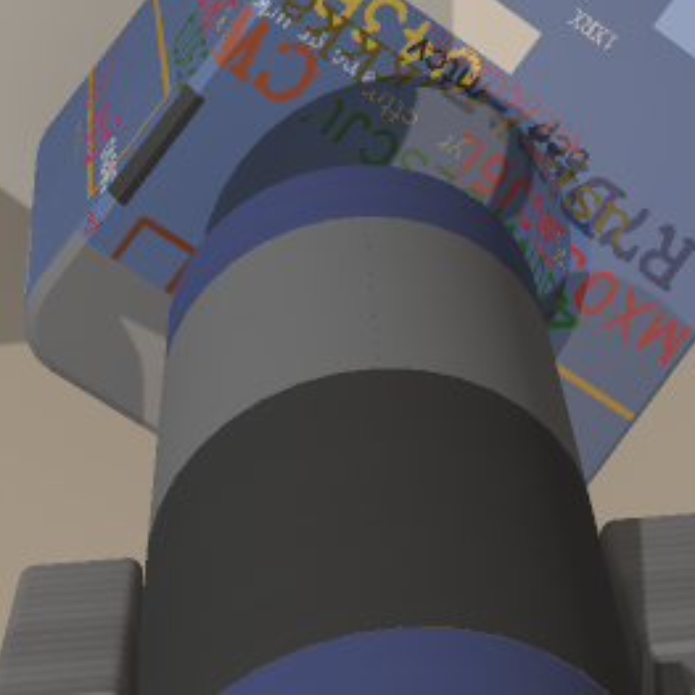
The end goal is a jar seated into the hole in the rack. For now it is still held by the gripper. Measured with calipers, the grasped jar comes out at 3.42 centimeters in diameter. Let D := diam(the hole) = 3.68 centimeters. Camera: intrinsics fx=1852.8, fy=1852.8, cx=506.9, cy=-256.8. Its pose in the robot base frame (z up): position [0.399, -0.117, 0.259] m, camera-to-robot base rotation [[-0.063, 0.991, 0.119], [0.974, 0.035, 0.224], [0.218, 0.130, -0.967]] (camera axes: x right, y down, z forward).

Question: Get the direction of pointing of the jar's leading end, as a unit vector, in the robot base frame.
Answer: [-0.15, 0.08, -0.99]
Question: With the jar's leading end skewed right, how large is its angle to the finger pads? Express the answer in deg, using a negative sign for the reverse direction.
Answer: 0
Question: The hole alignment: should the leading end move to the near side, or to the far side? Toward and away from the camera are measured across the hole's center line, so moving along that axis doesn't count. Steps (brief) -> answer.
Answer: Leading end at (355, 320), hole at (399, 267)
Gap along the axis ≈ 14.4 mm
Pushed straight in, it lands at (335, 258)
Its miss has a component of 32.2 px to the near side
Scale that way ≈ 9.28 px/mm
Offset = 32.2 / 9.28 = 3.5 mm
So: Far side
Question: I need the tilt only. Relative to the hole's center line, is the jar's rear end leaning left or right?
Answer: Left
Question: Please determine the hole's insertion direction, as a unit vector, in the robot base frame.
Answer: [0.00, 0.00, -1.00]
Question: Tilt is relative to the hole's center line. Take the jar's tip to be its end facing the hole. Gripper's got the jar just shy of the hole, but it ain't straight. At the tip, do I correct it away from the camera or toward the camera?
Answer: Away
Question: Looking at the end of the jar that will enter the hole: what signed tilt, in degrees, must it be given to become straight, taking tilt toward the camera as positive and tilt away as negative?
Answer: -6°
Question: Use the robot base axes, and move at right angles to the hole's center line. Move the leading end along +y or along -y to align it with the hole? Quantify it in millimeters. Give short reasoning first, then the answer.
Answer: Move right ≈ 5.7 mm, along [-0.37, 0.93, 0.00]
Move to the far side ≈ 3.5 mm, along [0.93, 0.37, 0.00]
y: 5.7 × 0.93 + 3.5 × 0.37 = 6.6 mm
So: +y, 6.6 mm
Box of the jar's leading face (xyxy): [190, 174, 515, 460]
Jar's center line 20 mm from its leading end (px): (365, 458)
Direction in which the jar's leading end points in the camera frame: [-0.12, -0.27, 0.95]
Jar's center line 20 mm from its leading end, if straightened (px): (388, 425)
